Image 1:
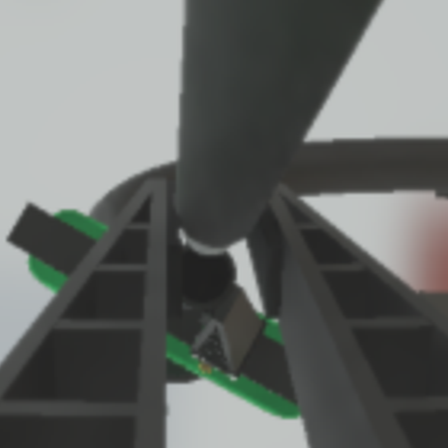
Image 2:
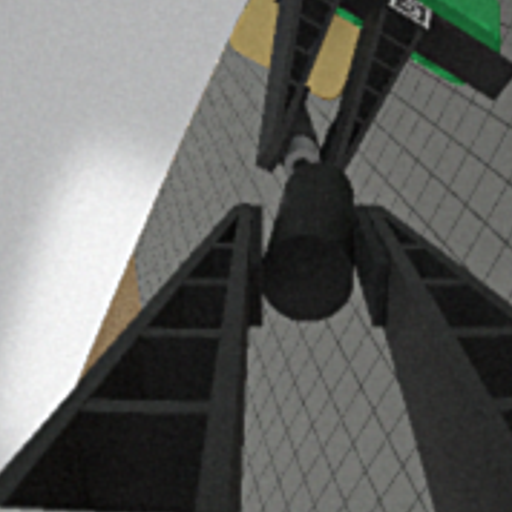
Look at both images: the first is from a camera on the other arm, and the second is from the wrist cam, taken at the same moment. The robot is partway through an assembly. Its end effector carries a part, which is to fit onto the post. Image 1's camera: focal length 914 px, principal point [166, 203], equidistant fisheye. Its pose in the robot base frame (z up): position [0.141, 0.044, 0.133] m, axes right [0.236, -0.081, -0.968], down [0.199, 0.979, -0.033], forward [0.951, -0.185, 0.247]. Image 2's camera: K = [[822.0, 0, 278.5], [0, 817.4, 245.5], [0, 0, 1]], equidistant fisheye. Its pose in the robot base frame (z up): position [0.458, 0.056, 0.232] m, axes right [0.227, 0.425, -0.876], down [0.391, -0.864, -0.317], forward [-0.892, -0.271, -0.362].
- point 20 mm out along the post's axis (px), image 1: [203, 252]
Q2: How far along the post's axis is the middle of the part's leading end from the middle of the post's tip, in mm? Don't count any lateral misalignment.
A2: Hard to tell at this size: probably 15 to 35 mm. A closer look would settle it.
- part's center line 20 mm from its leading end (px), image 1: [192, 277]
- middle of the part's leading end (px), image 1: [201, 274]
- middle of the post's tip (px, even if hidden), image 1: [208, 236]
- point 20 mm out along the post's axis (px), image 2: [308, 199]
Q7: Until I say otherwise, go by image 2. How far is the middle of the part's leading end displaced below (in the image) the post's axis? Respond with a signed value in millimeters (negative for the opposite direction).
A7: -2.7
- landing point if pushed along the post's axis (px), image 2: [311, 166]
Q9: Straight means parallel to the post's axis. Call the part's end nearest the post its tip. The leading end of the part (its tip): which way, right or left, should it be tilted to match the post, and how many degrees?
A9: Left, 6°
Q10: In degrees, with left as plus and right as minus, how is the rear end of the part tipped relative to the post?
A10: +6°
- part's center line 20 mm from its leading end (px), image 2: [314, 228]
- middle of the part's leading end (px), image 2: [318, 195]
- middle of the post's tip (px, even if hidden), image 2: [304, 177]
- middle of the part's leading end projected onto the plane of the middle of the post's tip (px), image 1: [208, 255]
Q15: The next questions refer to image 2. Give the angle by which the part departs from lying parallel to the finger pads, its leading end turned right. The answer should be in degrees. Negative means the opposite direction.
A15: +6
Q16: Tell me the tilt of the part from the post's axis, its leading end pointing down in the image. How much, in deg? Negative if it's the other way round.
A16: -2
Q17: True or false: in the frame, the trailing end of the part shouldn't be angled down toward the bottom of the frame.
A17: True
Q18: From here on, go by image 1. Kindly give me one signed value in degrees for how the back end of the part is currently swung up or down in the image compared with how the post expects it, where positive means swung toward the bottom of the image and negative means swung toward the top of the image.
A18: -5°
